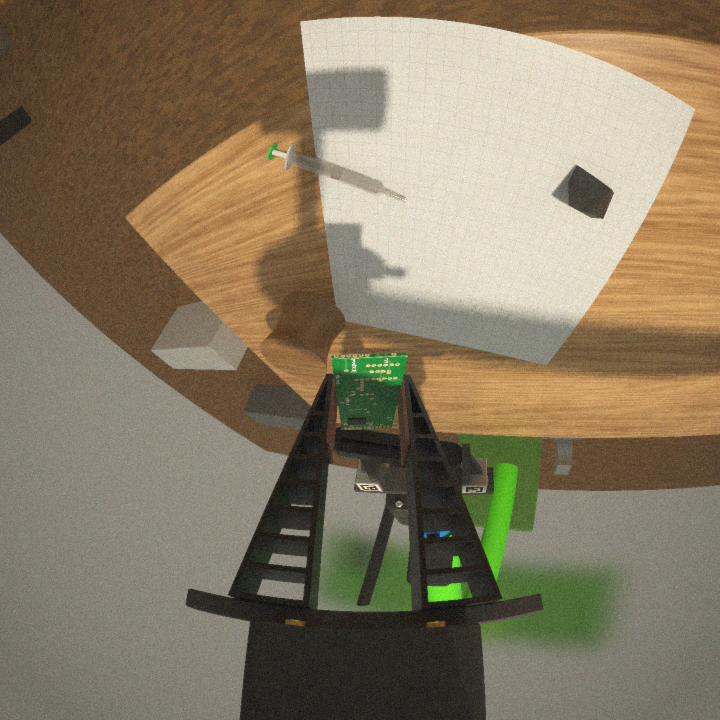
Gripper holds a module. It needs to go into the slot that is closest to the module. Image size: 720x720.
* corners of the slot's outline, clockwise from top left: (340, 437), (387, 444), (386, 449), (339, 441)
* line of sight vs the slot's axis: 12°
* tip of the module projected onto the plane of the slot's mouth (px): (364, 435)

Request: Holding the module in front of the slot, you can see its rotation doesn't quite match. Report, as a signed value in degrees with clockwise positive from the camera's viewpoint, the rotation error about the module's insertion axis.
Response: -12 degrees

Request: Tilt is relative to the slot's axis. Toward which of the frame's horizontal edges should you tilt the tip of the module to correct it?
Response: Toward the top edge
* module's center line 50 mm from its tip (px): (368, 381)
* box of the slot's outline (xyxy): [339, 437, 387, 449]

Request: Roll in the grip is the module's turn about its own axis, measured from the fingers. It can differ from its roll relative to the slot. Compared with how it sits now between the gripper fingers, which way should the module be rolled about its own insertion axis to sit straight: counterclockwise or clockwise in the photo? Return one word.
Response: clockwise

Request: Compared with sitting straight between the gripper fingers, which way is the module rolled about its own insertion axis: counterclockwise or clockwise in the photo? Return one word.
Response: counterclockwise
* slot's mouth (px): (363, 443)

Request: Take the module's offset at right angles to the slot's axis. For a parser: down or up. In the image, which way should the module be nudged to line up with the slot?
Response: down

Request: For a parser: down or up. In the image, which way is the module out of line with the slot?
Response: up

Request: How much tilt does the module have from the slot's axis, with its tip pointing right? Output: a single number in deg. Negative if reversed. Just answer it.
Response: 2

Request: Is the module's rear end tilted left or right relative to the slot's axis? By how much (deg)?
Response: left, 2°
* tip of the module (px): (366, 427)
